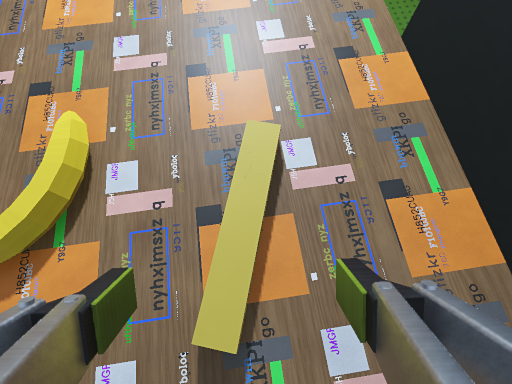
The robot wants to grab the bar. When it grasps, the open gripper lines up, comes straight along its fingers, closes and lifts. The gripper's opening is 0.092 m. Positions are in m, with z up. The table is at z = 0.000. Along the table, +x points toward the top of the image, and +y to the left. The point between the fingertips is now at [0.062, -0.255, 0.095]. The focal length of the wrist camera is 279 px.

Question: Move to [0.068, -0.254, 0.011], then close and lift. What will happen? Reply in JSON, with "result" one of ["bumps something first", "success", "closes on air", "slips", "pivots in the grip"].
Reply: {"result": "success"}

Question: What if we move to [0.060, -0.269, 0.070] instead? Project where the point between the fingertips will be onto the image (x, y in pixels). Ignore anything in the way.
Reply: [266, 289]

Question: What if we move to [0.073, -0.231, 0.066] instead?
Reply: [198, 265]

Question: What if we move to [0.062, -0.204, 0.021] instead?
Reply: [172, 289]

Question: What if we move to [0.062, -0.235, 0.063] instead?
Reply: [205, 286]

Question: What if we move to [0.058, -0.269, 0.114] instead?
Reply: [269, 289]

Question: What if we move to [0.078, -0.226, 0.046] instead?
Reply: [197, 260]

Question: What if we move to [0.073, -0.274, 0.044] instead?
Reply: [272, 269]

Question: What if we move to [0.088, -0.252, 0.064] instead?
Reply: [236, 240]
